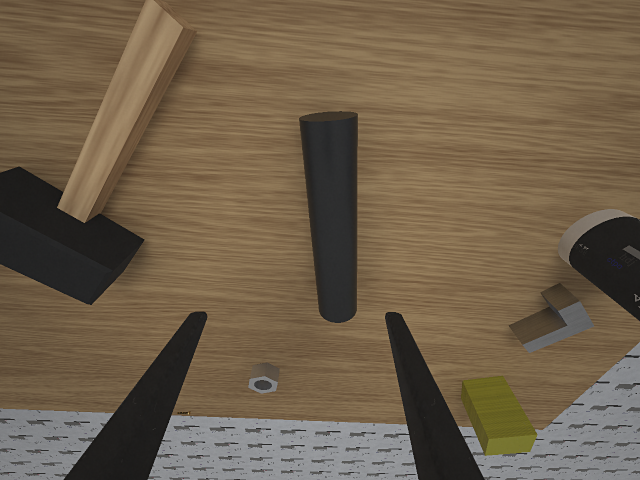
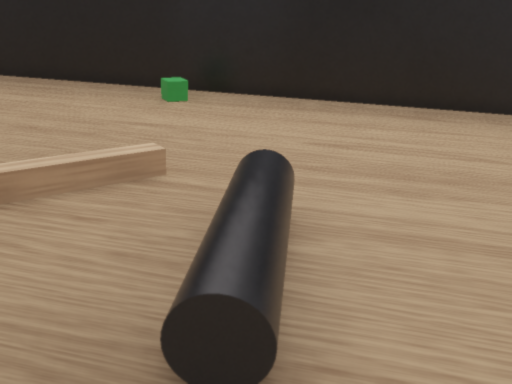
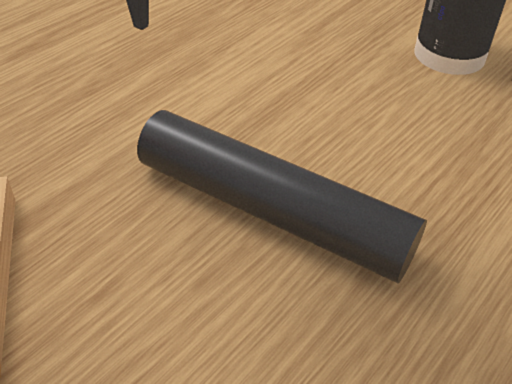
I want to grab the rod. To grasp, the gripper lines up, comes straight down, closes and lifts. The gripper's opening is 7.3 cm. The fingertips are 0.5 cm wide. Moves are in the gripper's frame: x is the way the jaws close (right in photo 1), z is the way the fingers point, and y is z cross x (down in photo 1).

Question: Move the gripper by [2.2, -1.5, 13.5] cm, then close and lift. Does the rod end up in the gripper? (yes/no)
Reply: yes
